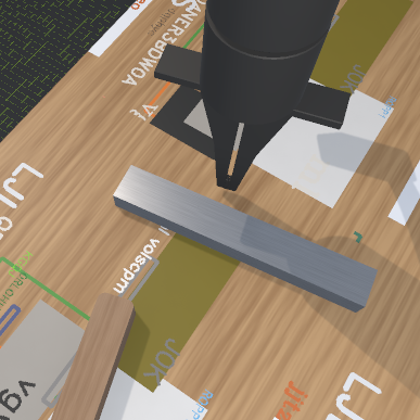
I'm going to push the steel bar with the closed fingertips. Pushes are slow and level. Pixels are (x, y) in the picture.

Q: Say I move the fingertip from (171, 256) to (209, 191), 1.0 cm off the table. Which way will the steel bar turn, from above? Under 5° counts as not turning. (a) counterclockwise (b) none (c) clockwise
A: c

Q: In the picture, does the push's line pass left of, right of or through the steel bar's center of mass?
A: Left of it

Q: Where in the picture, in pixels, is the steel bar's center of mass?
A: (239, 236)

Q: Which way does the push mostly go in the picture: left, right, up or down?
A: up
